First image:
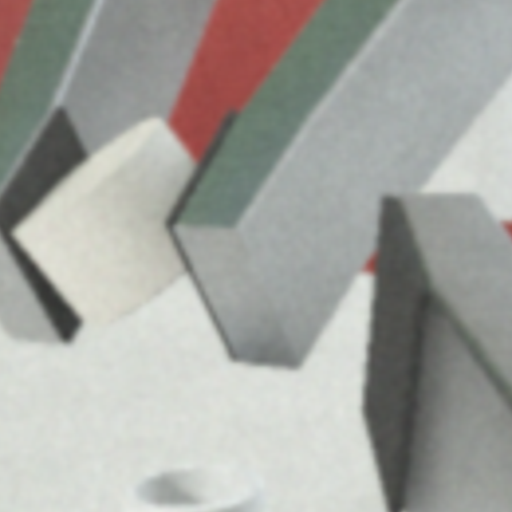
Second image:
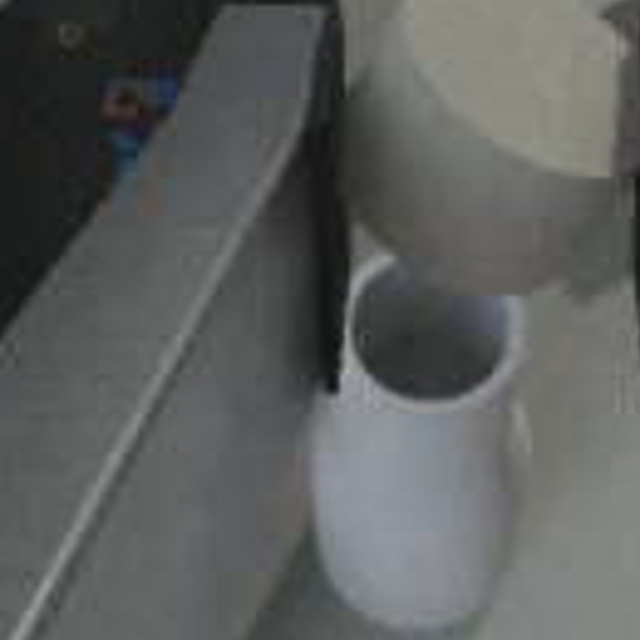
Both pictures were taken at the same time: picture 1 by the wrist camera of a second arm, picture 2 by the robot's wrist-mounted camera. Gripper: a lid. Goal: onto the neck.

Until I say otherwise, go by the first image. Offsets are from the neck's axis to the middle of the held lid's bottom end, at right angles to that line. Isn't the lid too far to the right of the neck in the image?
No
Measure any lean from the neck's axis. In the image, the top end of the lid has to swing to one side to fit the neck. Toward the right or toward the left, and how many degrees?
Toward the right, 31°
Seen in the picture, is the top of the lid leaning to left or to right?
left
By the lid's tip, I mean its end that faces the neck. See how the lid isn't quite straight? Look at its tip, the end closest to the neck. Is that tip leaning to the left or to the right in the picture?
Right
